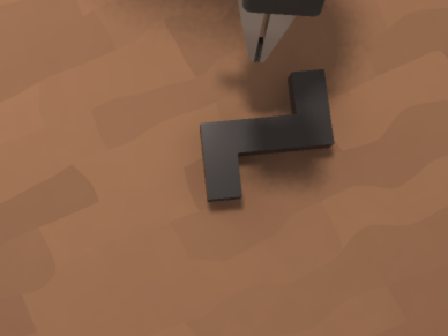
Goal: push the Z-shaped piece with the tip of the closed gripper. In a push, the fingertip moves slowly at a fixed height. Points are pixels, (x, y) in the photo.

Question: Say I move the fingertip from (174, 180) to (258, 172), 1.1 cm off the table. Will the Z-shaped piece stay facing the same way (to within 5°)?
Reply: No
